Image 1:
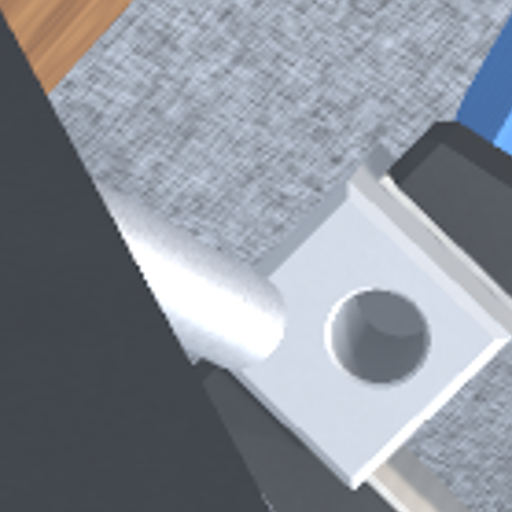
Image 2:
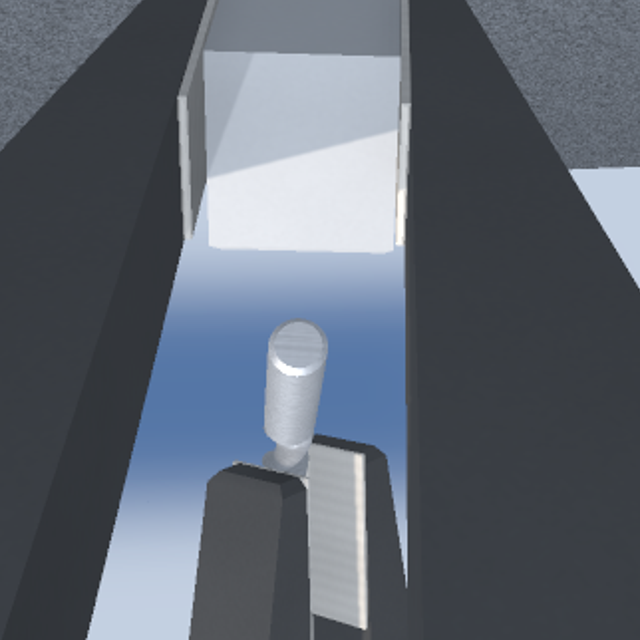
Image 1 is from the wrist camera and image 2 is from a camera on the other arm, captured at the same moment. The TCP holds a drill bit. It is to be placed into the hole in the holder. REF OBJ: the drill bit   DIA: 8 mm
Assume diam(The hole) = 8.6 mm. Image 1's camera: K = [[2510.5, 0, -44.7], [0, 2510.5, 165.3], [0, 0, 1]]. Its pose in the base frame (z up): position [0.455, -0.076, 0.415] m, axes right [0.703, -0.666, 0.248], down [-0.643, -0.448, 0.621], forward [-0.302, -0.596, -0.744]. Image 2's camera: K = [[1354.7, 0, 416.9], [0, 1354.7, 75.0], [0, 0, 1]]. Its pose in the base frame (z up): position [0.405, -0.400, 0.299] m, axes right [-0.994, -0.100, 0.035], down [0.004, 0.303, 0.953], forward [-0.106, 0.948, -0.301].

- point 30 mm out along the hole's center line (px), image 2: (289, 420)
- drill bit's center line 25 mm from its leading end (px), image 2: (292, 401)
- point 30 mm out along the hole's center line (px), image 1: (334, 420)
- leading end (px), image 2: (298, 344)
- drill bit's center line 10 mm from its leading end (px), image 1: (183, 289)
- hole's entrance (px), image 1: (377, 337)
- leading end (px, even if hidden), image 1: (247, 324)
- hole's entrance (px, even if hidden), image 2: (289, 216)
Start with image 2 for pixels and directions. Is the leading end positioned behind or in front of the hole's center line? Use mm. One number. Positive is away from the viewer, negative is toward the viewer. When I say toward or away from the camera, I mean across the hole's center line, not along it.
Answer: 10
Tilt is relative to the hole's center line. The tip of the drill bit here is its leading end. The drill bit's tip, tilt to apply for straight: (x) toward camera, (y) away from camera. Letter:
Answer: y
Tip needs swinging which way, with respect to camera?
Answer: Away from the camera.
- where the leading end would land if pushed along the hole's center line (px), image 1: (292, 264)
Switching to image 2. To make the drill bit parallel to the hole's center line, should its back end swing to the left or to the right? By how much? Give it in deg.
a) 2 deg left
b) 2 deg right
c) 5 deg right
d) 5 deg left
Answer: b
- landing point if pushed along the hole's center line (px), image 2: (299, 175)
